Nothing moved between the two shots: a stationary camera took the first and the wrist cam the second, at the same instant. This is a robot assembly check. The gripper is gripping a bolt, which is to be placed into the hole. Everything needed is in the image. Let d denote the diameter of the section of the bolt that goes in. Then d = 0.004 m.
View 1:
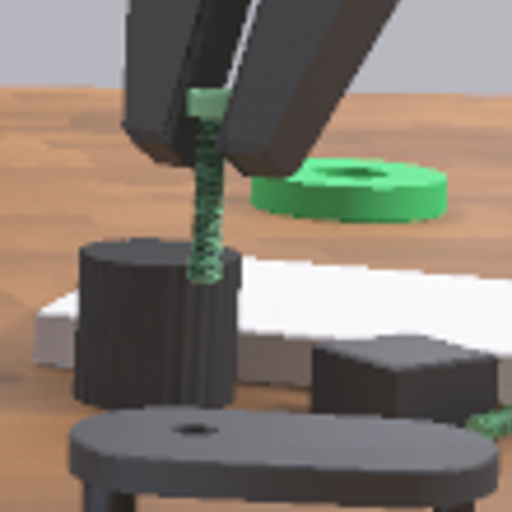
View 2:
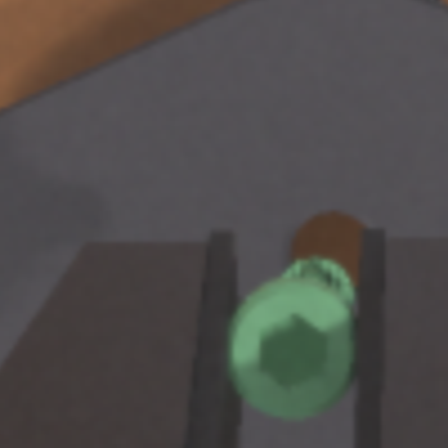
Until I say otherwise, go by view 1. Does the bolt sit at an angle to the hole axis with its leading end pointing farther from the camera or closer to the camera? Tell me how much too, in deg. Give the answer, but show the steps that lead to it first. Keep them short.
If it were straight, the bolt would be seen about 80° from end-on
It's seen about 80° from end-on
Its back end leans 80 - 80 = 0°
Answer: 0 degrees
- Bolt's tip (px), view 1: [204, 279]
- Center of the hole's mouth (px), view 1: [194, 429]
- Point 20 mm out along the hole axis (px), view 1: [202, 269]
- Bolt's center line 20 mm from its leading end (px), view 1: [212, 118]
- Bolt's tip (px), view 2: [315, 294]
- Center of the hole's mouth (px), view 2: [332, 255]
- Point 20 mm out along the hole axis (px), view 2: [317, 292]
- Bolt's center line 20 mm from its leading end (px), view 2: [296, 342]
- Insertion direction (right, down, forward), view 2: [0.05, 0.01, 1.00]
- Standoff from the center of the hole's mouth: 18.8 mm
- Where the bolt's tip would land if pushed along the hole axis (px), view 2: [330, 259]
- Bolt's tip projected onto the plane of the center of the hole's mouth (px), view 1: [196, 429]
